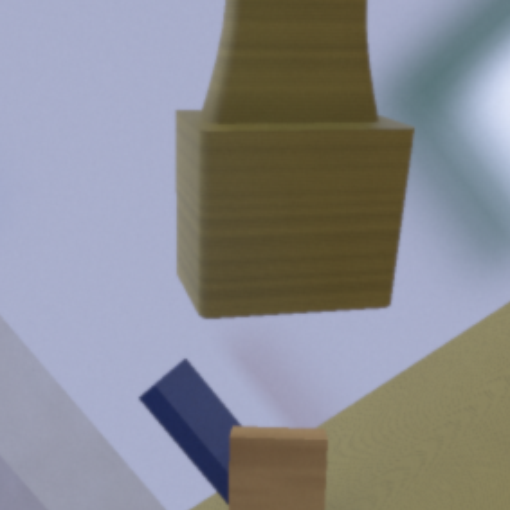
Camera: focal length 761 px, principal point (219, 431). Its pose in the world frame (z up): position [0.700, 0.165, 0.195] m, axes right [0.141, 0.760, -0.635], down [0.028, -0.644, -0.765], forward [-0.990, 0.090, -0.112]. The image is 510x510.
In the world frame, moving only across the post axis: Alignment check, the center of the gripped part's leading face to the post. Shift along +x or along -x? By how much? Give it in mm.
-x, 12 mm

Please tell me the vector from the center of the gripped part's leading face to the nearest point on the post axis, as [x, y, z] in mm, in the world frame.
[-11.8, 4.0, -0.3]

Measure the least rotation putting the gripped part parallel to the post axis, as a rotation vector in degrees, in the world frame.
[-2, -13, 11]

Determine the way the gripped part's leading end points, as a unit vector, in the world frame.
[-0.47, -0.53, -0.71]

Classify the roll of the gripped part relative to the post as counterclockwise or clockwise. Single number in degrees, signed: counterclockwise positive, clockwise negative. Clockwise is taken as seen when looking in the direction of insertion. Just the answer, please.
17

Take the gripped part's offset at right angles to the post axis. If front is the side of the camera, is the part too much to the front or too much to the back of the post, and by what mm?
Too much to the front, 12 mm.

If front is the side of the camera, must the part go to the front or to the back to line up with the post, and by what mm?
To the back, 12 mm.

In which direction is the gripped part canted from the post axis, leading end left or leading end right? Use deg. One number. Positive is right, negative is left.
-2

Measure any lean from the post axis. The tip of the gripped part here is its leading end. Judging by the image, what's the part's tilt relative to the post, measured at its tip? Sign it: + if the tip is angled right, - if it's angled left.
-2°

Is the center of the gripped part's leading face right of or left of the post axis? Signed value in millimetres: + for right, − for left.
-1

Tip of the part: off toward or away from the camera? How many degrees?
Away, 17°

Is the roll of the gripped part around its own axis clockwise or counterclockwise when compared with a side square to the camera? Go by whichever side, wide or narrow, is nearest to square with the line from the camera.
Counterclockwise

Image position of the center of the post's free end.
(278, 432)

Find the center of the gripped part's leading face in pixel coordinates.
(279, 290)

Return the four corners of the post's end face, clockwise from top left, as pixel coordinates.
(232, 425), (324, 428), (328, 440), (229, 436)

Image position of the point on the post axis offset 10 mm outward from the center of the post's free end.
(280, 369)

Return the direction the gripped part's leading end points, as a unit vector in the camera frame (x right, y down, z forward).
[-0.02, 0.87, 0.49]

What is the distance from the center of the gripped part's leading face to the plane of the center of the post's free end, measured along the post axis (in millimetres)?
23 mm

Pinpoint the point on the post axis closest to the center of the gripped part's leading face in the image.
(283, 287)

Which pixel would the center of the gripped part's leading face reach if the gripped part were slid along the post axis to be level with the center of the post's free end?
(274, 451)
